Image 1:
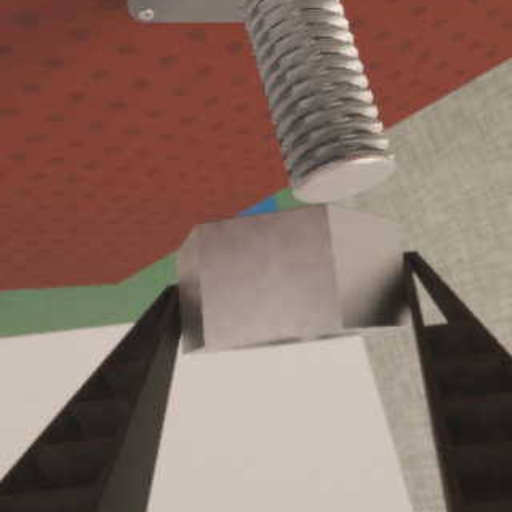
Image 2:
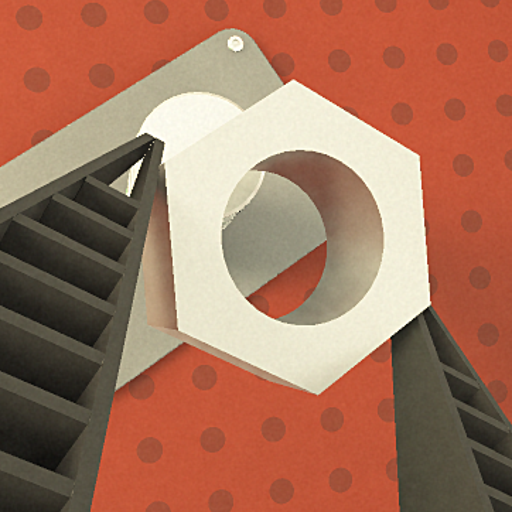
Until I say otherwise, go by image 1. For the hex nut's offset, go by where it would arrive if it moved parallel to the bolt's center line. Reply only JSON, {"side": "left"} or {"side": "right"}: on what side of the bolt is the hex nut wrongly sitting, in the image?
{"side": "left"}

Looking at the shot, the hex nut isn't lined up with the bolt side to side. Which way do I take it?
Right

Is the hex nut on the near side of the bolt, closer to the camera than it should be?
Yes

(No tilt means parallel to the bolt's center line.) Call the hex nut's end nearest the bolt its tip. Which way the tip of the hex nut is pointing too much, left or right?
It points too much to the right.

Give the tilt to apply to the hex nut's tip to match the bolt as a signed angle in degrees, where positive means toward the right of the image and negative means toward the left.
-9°
